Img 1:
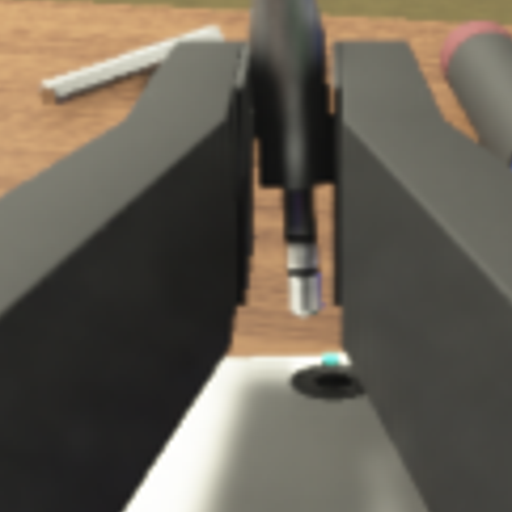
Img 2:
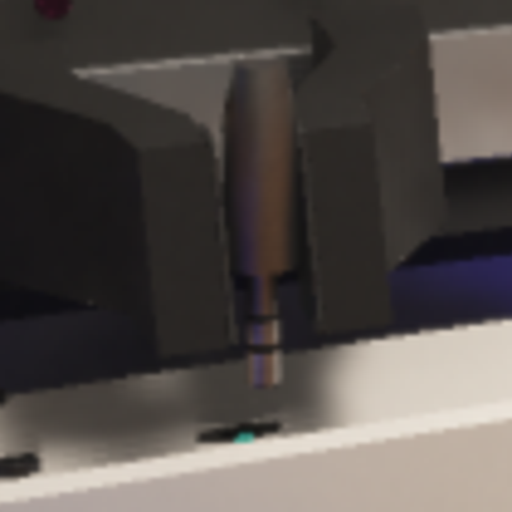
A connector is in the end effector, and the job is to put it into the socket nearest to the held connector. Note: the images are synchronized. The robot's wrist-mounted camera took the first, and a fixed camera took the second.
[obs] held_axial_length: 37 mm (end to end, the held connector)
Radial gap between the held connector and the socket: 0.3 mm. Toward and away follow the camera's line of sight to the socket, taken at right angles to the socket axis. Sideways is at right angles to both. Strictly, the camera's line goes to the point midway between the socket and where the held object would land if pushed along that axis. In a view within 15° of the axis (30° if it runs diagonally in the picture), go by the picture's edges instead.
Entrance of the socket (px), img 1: (333, 380)
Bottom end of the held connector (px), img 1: (306, 313)
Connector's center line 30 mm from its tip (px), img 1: (285, 30)
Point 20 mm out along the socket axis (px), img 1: (333, 199)
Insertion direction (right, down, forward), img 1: [0.00, 0.96, 0.30]
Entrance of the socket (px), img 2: (238, 433)
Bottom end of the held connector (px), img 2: (263, 385)
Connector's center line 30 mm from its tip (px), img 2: (259, 121)
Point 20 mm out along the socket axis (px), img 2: (220, 255)
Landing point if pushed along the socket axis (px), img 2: (268, 437)
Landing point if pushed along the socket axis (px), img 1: (307, 362)

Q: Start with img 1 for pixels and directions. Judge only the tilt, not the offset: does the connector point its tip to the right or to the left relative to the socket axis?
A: Right

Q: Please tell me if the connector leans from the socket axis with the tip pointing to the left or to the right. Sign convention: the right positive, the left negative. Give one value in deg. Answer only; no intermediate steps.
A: 4

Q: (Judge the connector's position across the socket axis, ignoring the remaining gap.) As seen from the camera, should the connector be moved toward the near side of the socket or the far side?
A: near

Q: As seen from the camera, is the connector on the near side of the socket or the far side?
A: far

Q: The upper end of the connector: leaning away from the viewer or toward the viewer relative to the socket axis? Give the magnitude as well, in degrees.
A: Away, 9°
